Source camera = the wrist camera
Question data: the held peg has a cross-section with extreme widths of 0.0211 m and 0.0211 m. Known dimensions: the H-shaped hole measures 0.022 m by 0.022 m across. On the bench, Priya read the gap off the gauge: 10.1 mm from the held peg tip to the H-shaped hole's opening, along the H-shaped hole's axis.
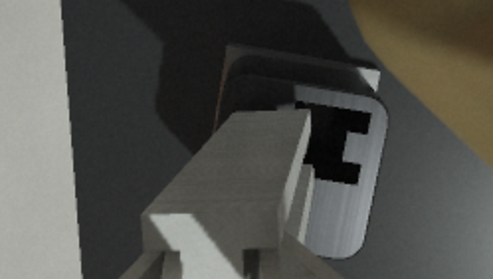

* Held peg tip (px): [273, 148]
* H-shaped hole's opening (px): [326, 143]
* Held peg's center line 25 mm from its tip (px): [264, 168]
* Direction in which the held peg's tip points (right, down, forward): [0.15, -0.14, 0.98]
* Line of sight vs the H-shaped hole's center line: 15°
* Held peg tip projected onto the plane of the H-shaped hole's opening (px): [273, 139]
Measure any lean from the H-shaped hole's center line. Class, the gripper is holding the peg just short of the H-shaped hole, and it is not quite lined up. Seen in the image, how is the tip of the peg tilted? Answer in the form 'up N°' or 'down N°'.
down 3°
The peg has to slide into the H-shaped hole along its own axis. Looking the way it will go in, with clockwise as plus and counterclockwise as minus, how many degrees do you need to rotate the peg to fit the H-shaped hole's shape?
+14°
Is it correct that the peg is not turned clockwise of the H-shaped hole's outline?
Yes
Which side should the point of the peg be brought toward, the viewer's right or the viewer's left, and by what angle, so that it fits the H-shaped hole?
The viewer's left, 6°
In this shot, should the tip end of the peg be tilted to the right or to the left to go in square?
It should be tilted to the left.
